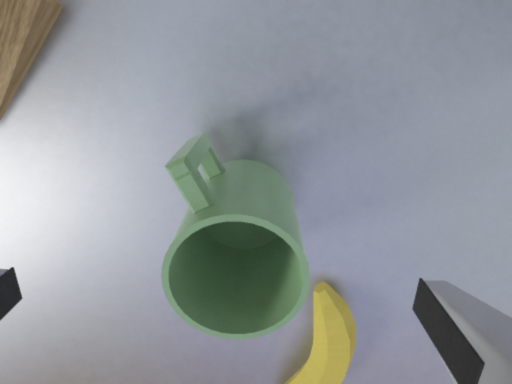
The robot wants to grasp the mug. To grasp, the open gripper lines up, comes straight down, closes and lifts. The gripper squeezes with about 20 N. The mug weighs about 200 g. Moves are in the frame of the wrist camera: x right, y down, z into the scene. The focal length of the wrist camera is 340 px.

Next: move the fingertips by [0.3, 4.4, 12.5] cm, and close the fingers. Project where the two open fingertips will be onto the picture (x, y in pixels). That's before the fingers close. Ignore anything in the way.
[159, 298] and [327, 303]

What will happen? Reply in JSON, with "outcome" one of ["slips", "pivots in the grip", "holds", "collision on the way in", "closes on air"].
{"outcome": "slips"}
